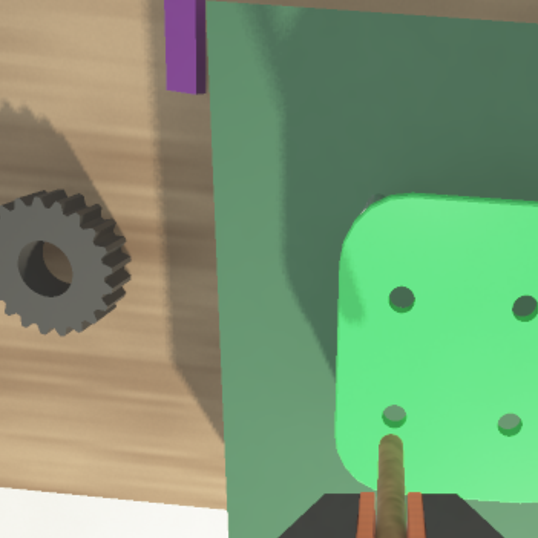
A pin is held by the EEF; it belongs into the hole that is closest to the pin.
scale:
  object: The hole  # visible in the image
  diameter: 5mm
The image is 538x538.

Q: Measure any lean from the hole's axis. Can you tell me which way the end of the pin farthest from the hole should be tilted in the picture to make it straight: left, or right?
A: Left

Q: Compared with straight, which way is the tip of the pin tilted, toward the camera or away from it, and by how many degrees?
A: Away from the camera, 5°
